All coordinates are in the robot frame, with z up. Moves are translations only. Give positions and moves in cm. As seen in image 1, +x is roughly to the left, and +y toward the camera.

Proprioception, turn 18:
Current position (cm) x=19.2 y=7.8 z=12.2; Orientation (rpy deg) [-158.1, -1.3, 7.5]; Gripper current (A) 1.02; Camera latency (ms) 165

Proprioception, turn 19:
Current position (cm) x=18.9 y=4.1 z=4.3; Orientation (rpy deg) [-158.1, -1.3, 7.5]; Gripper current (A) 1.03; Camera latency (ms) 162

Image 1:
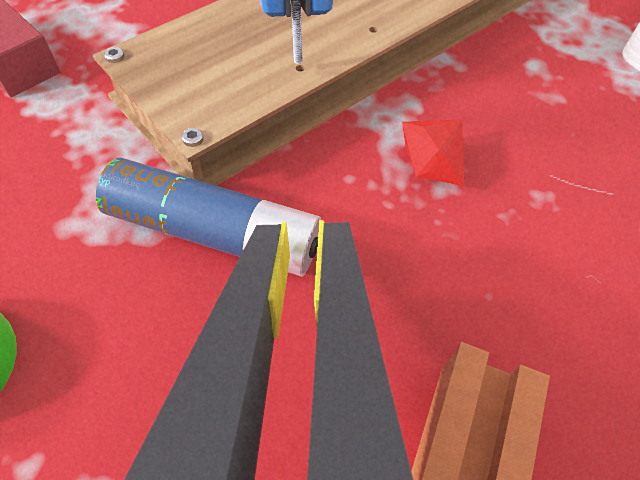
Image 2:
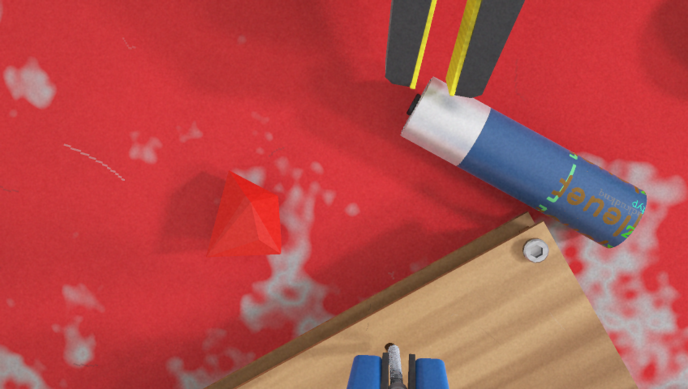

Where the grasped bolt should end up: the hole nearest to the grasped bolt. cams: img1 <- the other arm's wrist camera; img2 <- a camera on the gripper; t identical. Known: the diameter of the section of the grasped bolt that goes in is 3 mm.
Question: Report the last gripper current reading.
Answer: 1.03 A
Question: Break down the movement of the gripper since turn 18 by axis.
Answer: x=-0.3 y=-3.7 z=-7.9
